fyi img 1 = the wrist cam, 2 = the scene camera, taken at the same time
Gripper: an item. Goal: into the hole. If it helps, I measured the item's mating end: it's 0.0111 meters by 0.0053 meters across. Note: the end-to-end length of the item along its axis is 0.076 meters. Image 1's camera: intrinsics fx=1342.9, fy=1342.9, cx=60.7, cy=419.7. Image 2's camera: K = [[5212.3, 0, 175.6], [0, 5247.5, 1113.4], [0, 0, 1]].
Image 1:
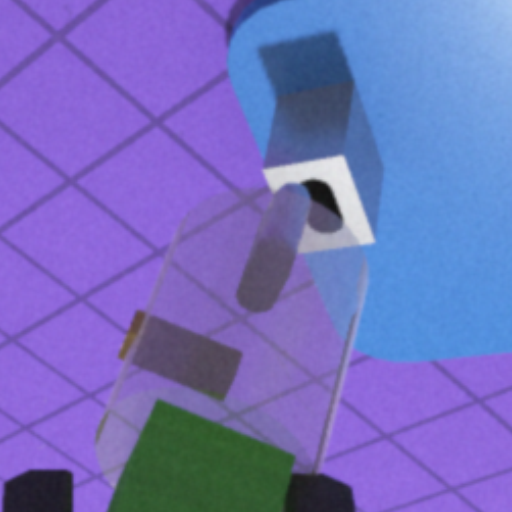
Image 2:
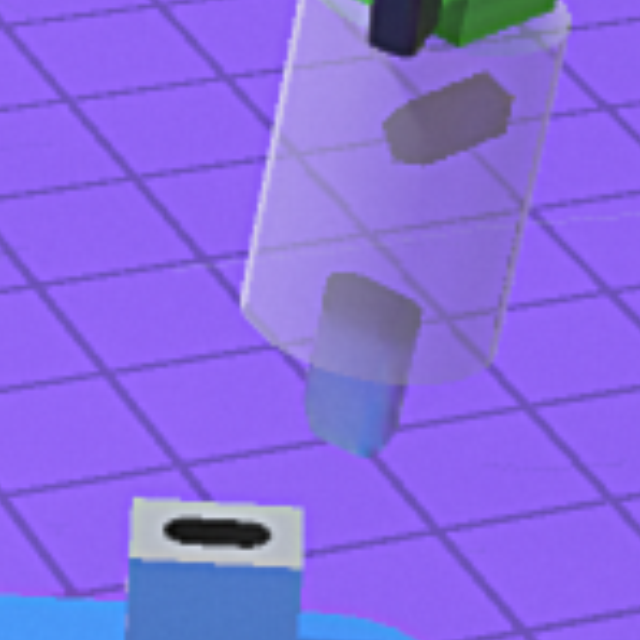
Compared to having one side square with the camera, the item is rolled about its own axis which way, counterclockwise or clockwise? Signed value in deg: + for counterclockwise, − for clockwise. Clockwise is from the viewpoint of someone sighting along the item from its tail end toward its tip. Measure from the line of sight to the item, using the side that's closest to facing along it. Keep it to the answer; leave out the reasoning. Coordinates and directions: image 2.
-31
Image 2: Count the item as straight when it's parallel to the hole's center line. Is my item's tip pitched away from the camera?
No.
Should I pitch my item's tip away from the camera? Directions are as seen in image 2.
Yes.
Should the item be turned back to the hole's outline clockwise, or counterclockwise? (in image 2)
counterclockwise
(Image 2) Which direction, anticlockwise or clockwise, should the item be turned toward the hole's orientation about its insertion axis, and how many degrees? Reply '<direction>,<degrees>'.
anticlockwise,38
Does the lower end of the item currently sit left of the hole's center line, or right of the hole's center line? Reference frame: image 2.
Right
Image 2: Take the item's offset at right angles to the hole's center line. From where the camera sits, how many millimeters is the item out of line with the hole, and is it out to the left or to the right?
12.4 mm, to the right
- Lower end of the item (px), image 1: (288, 204)
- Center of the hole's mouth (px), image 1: (319, 206)
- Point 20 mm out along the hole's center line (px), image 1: (303, 306)
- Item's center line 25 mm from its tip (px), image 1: (248, 328)
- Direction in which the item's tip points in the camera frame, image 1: [0.31, -0.72, 0.62]
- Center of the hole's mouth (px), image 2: (217, 532)
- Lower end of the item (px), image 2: (344, 439)
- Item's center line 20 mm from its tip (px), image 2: (381, 262)
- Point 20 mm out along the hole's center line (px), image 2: (229, 362)
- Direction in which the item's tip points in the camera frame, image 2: [-0.17, 0.81, 0.56]
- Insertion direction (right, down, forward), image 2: [-0.06, 0.79, 0.61]
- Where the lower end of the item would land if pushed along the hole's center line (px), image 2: (335, 542)
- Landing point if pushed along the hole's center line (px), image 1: (298, 144)
